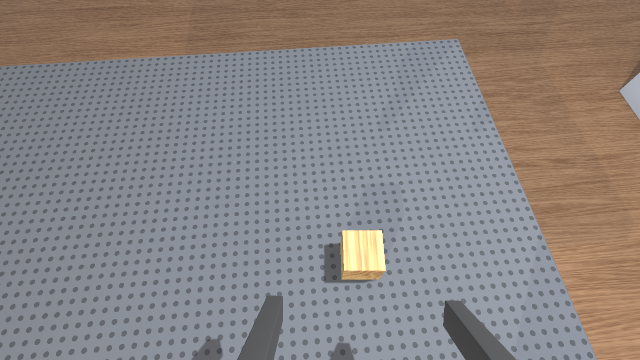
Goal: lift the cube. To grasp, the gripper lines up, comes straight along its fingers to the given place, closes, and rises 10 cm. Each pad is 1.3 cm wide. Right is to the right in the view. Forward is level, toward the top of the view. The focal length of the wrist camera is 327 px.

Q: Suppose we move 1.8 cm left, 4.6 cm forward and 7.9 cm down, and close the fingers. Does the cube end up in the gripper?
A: No

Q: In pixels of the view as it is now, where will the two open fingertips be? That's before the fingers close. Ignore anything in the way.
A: [273, 257] and [372, 259]

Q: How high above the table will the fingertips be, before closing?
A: 1.5 cm
